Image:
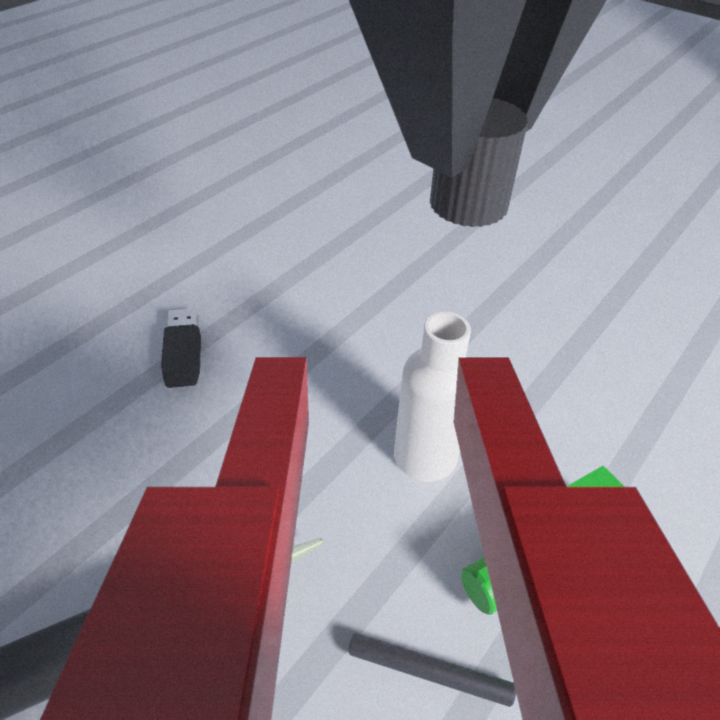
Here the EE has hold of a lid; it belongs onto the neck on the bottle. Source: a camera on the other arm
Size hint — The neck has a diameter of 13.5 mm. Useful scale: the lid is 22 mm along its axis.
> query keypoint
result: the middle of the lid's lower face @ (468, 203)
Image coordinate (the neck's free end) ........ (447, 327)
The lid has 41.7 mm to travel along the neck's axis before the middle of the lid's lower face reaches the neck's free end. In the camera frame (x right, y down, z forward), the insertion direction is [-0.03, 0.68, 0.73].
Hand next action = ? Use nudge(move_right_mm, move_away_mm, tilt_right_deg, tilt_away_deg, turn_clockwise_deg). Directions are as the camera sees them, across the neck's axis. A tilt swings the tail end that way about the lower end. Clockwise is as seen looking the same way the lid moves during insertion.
nudge(0.0, 0.0, 0, 0, 0)
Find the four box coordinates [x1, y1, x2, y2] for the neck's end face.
[424, 311, 470, 343]
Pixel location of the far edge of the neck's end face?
(450, 311)
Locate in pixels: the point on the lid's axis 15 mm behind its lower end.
(478, 147)
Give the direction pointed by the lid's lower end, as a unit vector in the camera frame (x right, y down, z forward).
[-0.03, 0.68, 0.73]
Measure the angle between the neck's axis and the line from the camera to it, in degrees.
46.7°
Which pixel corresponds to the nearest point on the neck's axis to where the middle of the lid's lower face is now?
(468, 203)
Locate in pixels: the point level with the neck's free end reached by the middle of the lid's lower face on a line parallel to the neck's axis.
(447, 327)
